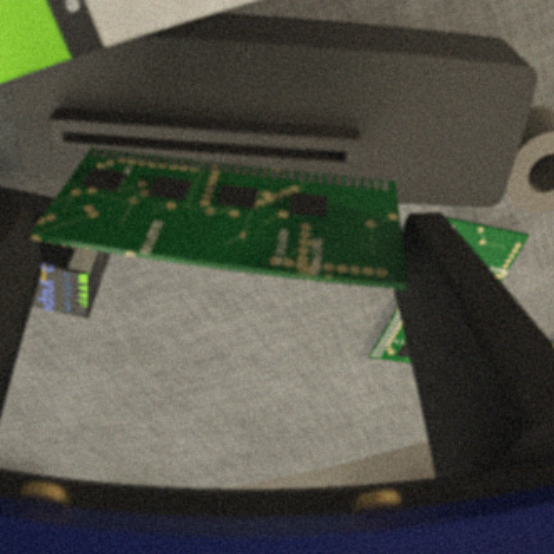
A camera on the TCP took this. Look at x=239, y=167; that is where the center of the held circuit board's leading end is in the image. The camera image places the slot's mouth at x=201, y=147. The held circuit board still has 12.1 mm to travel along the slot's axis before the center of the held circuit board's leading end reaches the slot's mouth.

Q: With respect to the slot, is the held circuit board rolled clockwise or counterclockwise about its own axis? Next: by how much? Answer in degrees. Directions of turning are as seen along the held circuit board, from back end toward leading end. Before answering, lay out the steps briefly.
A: Across its leading end, its midline runs from x=97, y=150 to x=388, y=183
Matched to the slot, that would run from x=97, y=148 to x=388, y=185
So it's rolled about 1° counterclockwise
Answer: Counterclockwise, 1°
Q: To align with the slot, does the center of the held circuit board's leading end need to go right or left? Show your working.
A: Leading end at x=239, y=167, slot at x=201, y=147
Gap along the axis ≈ 12.1 mm
Pushed straight in, it lands at x=241, y=140
Its miss has a component of 38.5 px right
Scale that way ≈ 4.21 px/mm
Offset = 38.5 / 4.21 = 9.1 mm
Answer: Left
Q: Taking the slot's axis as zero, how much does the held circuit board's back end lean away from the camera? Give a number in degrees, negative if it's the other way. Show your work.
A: Leading end at x=239, y=167
30 mm back along its center line: x=213, y=255
If it were straight, that would be at x=231, y=255
The difference has a component of 2.4 px farther from the camera
At about 4.3 px/mm, that's 2.4 / 4.3 = 0.6 mm
Its back end leans asin(0.6 / 30) = 1° that way, so its leading end points closer to the camera
Answer: 1
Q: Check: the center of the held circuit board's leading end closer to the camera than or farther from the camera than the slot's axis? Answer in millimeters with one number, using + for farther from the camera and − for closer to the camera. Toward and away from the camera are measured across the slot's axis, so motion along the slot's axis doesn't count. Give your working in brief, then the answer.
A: Leading end at x=239, y=167, slot at x=201, y=147
Gap along the axis ≈ 12.1 mm
Pushed straight in, it lands at x=241, y=140
Its miss has a component of 12.6 px closer to the camera
Scale that way ≈ 3.66 px/mm
Offset = 12.6 / 3.66 = 3.4 mm
Answer: -3.4
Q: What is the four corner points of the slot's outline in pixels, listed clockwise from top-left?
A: x=62, y=132, x=345, y=152, x=344, y=161, x=63, y=141
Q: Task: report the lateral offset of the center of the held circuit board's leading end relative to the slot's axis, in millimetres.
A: 9.8 mm
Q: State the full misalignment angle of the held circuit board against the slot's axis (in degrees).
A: 6°
